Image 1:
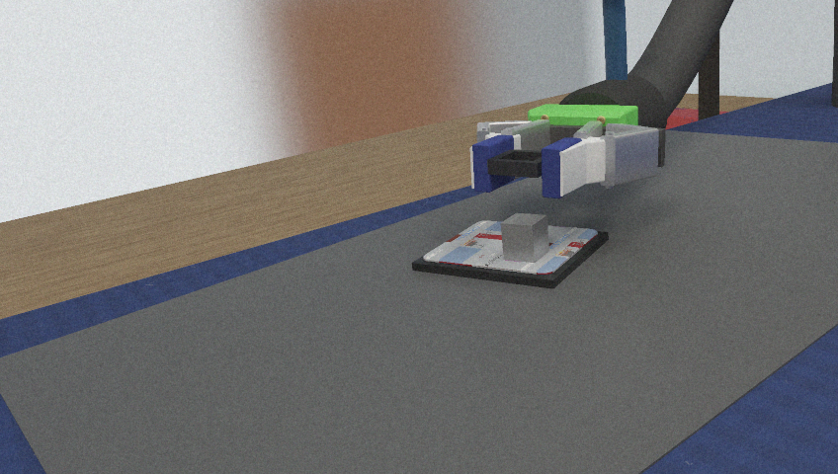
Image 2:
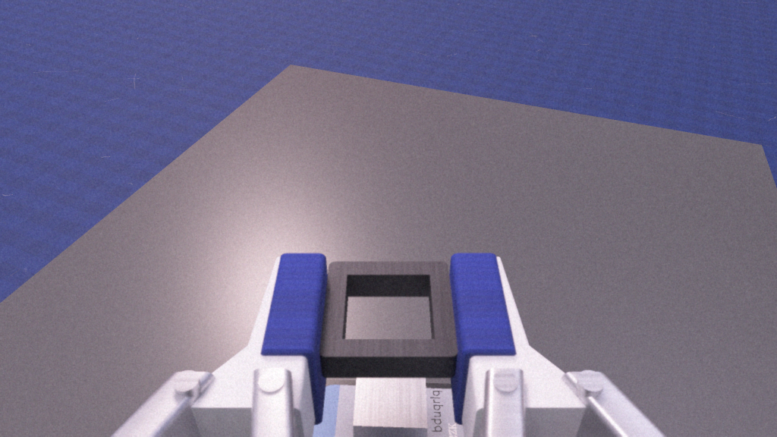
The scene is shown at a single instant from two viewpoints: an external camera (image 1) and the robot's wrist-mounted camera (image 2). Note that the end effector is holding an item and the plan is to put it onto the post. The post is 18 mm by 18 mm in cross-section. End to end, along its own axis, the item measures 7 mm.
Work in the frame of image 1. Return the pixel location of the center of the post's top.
[523, 219]
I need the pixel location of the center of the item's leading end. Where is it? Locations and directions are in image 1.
[523, 170]
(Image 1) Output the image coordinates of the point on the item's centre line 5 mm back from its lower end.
[523, 160]
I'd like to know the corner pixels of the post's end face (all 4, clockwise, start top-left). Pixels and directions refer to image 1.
[500, 223], [516, 212], [547, 215], [532, 225]
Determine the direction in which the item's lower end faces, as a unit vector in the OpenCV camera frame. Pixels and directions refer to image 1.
[0.07, 0.95, 0.30]
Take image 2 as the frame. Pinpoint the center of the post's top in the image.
[390, 395]
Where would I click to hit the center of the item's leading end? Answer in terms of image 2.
[388, 327]
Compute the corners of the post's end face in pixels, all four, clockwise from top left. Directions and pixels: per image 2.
[357, 366], [425, 368], [427, 428], [353, 425]
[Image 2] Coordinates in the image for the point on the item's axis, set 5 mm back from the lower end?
[388, 312]
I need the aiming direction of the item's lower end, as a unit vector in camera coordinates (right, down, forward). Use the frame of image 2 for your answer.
[0.00, 0.78, 0.62]
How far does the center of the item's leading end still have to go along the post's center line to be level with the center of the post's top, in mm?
26.0 mm
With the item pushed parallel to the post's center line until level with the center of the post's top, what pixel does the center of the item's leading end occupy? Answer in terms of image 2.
[384, 399]
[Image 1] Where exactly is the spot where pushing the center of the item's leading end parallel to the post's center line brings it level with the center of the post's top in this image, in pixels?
[527, 218]
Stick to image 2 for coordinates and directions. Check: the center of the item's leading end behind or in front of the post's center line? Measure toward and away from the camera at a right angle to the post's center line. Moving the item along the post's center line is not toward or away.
In front
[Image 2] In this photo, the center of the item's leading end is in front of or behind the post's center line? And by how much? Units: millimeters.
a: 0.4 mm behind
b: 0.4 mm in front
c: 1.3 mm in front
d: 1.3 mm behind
c
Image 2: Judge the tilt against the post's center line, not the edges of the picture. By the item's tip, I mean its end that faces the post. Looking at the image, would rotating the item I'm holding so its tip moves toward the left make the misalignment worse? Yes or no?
No
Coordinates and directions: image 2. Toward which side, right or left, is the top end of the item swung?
left
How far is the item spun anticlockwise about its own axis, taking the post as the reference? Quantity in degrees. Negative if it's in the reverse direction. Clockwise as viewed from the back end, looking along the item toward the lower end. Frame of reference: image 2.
1
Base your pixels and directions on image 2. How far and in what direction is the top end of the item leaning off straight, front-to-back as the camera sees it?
2° toward the camera
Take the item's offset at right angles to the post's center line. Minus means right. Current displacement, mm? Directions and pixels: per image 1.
-1.9 mm
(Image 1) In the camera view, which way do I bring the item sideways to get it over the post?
To the left
